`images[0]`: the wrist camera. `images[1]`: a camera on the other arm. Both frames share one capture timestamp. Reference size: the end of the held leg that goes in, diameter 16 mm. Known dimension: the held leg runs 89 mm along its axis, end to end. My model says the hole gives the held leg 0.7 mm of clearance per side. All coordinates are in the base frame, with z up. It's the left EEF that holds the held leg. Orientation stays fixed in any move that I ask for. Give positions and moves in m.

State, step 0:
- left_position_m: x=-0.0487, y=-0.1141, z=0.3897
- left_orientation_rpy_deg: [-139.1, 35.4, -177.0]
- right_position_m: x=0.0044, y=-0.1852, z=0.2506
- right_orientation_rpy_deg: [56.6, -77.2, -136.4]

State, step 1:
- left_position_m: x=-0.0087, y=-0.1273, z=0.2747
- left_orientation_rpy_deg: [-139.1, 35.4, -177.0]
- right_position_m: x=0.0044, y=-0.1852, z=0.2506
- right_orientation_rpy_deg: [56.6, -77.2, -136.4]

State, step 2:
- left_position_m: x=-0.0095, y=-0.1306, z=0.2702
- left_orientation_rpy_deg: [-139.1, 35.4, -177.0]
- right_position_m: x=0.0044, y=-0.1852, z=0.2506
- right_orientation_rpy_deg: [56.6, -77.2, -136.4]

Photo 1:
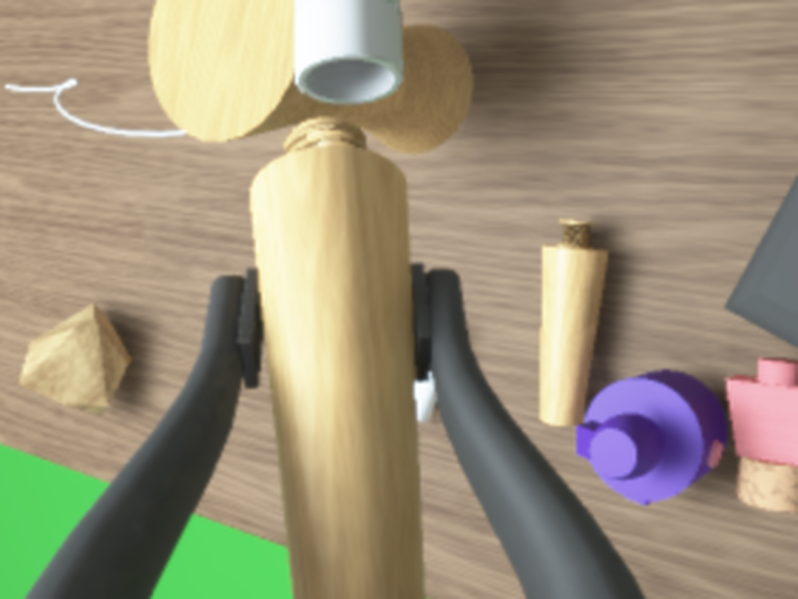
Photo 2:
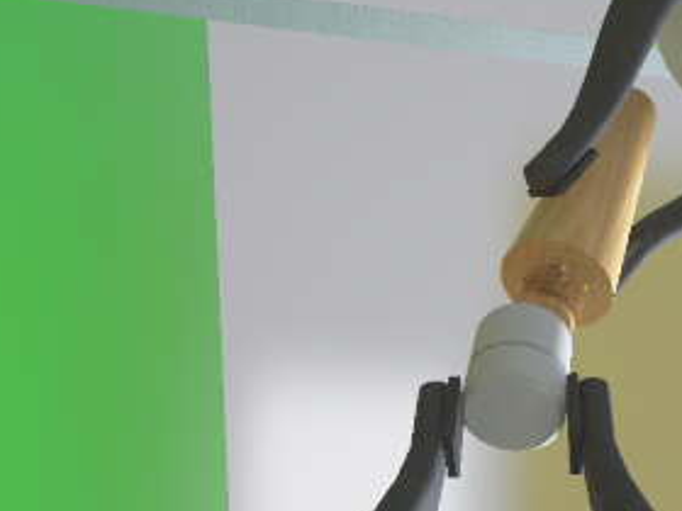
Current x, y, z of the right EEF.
x=0.0044, y=-0.1852, z=0.2506

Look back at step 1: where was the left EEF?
x=-0.0087, y=-0.1273, z=0.2747
